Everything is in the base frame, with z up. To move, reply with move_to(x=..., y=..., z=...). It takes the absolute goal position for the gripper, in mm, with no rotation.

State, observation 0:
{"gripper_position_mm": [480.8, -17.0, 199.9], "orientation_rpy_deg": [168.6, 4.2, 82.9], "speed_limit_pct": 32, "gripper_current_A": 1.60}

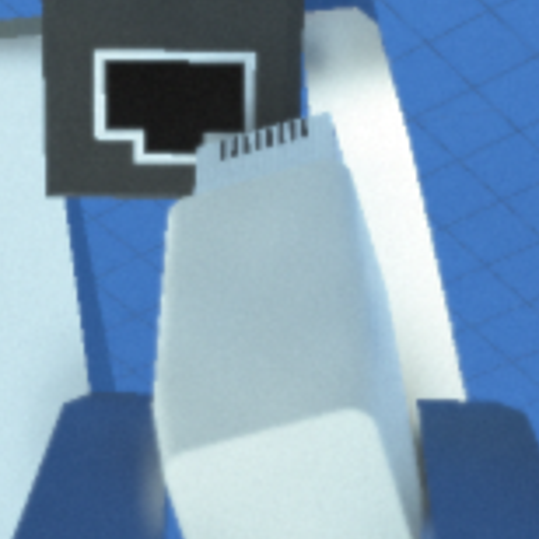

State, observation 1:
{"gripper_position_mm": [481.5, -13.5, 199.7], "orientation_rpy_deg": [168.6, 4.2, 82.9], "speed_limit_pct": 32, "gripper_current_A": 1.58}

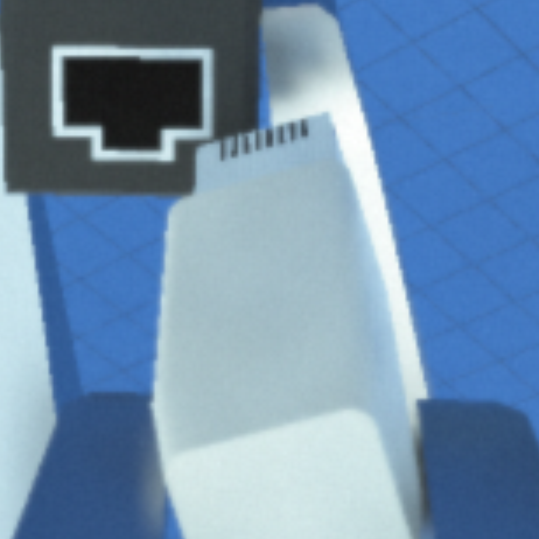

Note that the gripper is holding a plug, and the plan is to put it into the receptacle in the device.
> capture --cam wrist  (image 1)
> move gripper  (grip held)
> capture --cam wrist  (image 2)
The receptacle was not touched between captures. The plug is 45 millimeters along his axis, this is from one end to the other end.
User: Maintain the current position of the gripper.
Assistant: move_to(x=481.5, y=-13.5, z=199.7)
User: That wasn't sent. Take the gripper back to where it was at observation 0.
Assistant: move_to(x=480.8, y=-17.0, z=199.9)
